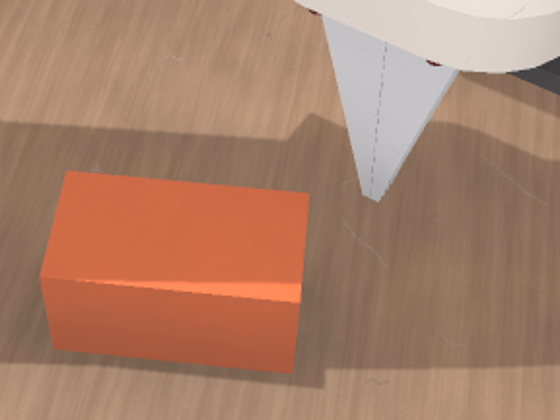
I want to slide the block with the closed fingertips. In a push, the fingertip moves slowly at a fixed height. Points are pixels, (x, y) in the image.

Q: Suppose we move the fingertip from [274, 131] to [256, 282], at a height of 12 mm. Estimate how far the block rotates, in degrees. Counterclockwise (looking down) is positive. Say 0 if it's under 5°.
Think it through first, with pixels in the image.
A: In the image, it goes mostly down.
The center of mass is at [179, 272]. Projected to the push's height, it's at [179, 286].
The push's line passes right of the center of mass.
Pushing down, right of the center of mass, turns it clockwise.
Answer: -29
